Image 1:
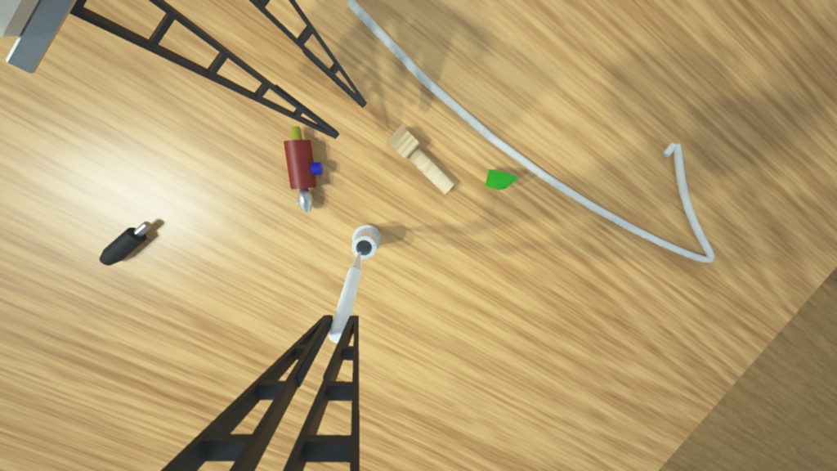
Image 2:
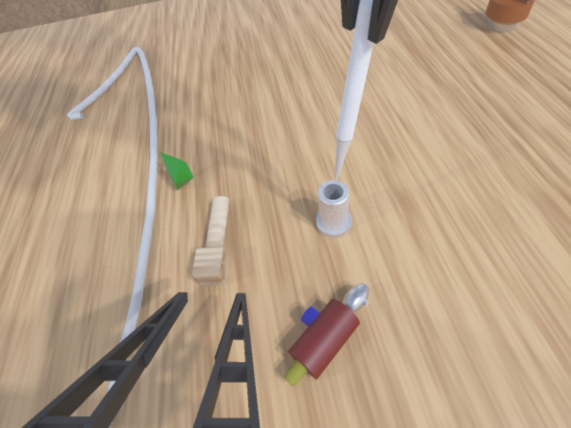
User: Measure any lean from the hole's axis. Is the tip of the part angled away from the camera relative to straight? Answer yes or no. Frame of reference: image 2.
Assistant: no
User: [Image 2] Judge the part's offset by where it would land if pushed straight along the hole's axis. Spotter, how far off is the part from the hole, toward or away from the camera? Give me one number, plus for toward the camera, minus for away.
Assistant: +1 mm
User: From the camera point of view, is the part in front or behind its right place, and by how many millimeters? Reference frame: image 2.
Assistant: In front, 1 mm
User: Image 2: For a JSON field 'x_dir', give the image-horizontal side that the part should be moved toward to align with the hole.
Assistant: left
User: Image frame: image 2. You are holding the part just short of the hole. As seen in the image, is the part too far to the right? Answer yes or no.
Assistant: Yes
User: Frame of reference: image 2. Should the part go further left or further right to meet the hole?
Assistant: left
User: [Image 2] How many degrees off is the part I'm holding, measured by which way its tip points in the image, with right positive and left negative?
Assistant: -8.4°
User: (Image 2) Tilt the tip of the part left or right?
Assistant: Right
